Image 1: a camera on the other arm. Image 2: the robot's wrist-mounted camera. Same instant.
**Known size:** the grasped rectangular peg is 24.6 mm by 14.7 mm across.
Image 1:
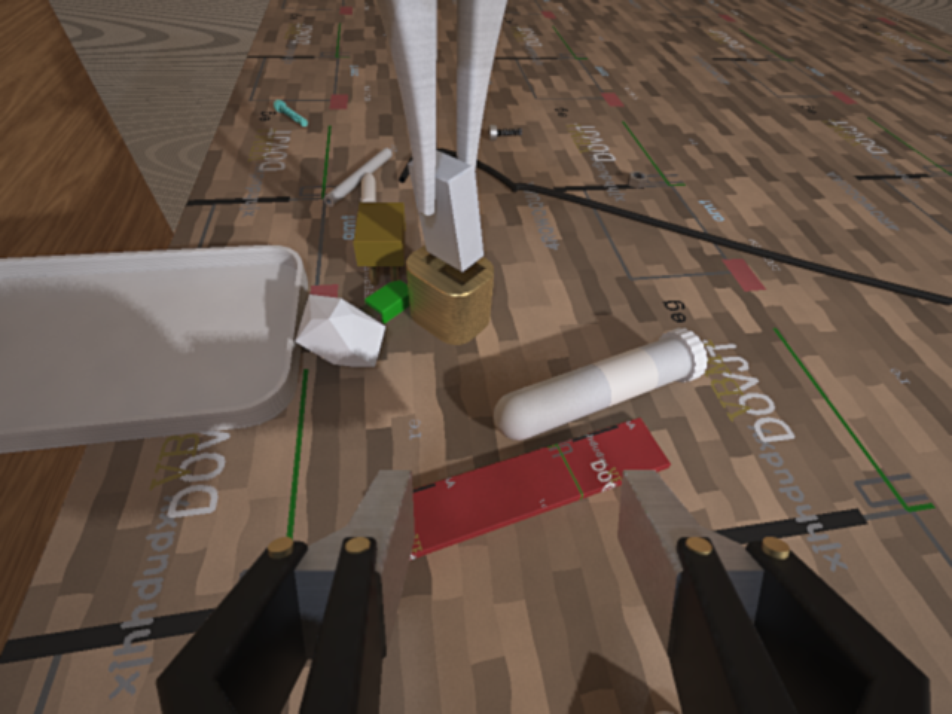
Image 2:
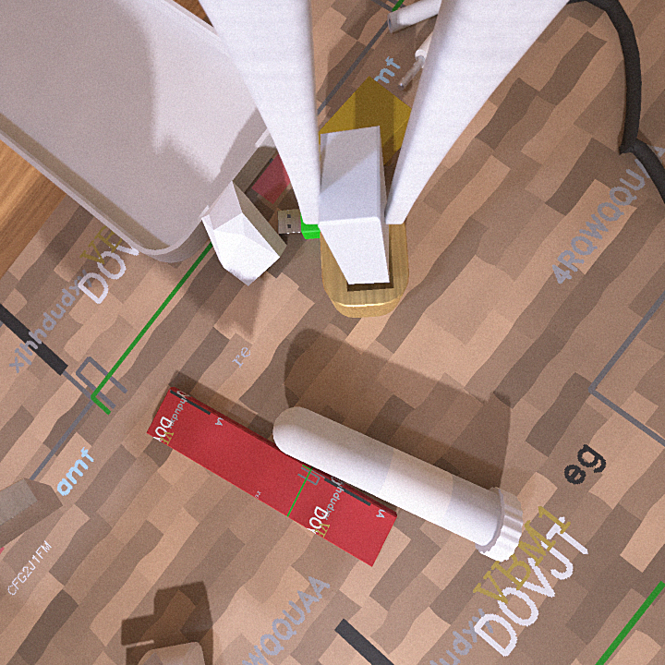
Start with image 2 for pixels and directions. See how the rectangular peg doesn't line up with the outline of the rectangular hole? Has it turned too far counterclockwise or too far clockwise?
clockwise
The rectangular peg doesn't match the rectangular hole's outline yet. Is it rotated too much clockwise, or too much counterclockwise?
It's rotated too much clockwise.
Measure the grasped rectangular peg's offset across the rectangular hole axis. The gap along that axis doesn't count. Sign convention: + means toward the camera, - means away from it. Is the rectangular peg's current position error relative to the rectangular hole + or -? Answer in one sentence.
The error is +.
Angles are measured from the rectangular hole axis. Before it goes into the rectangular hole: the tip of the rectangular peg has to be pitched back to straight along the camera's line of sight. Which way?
Away from the lens
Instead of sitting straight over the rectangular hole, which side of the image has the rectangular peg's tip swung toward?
Right
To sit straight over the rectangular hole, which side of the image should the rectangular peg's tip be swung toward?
Left
